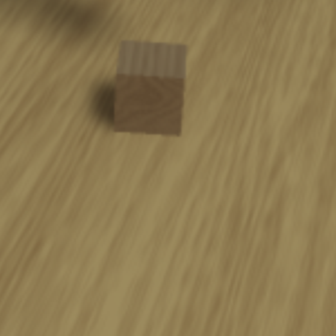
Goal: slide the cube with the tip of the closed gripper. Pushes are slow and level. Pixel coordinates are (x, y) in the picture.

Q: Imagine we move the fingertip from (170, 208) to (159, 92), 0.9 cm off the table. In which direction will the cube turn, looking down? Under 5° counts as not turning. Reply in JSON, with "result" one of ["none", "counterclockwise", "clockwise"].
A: {"result": "counterclockwise"}
